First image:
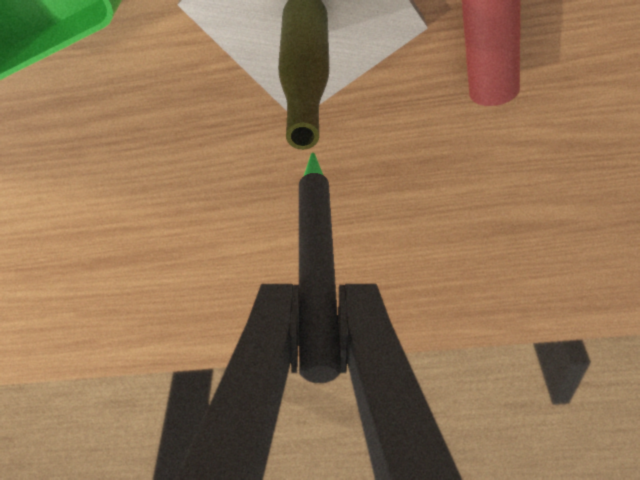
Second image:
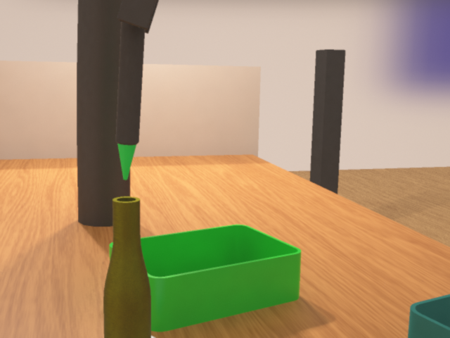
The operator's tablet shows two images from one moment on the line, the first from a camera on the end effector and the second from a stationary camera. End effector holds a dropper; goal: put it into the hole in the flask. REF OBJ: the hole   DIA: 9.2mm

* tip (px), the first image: (312, 154)
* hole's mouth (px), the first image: (302, 136)
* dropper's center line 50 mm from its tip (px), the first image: (316, 251)
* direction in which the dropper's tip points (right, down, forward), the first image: [-0.03, -0.72, 0.70]
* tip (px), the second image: (125, 179)
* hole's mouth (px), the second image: (126, 199)
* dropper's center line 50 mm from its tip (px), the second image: (130, 71)
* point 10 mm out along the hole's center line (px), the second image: (126, 179)
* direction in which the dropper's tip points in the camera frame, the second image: [-0.08, 0.98, 0.18]
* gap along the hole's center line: 10.6 mm
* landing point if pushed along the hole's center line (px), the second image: (125, 201)
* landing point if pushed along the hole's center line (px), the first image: (312, 136)
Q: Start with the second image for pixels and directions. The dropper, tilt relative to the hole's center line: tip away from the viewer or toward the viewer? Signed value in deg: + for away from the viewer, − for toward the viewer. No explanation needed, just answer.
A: 1
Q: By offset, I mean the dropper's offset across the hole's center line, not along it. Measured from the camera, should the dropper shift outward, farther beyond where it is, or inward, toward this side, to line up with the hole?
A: Outward
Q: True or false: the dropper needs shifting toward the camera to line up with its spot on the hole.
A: False
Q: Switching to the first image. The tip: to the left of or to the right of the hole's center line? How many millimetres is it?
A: right, 4.0 mm
